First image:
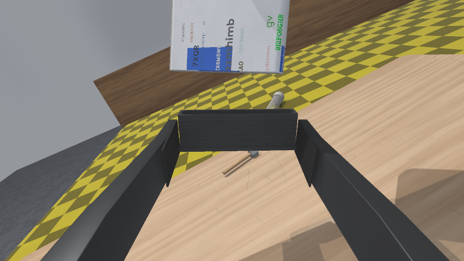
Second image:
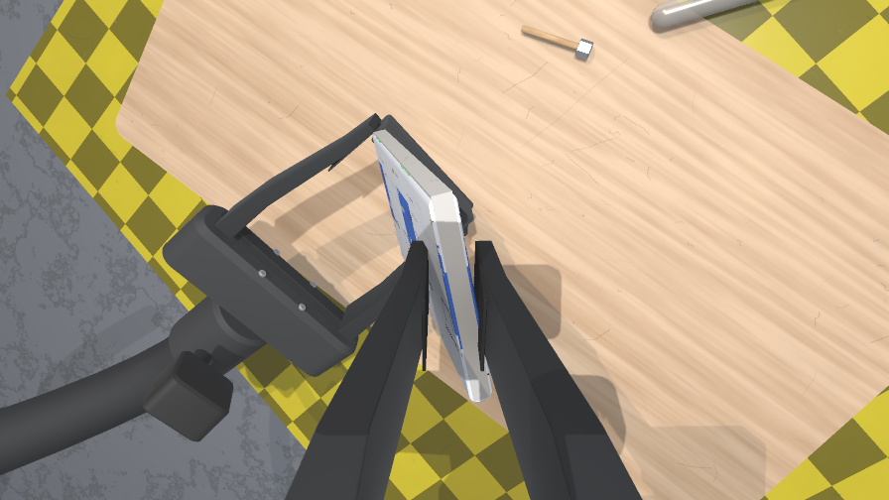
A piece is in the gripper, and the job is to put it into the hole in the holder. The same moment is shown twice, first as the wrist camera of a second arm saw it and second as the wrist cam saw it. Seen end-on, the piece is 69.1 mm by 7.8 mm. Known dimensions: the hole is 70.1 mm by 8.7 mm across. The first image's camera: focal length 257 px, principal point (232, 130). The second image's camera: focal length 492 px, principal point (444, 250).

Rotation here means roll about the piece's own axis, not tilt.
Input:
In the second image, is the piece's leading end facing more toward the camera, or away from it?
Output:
away
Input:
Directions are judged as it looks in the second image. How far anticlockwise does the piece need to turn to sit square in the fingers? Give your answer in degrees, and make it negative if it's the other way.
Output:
-11
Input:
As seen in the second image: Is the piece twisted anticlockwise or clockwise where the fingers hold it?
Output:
anticlockwise
